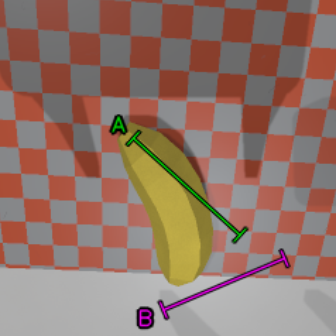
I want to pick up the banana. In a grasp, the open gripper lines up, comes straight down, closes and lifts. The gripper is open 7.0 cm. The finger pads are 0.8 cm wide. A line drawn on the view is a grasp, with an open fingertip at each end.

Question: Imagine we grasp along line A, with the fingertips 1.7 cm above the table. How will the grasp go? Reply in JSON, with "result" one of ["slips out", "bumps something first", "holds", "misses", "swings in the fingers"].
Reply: {"result": "slips out"}
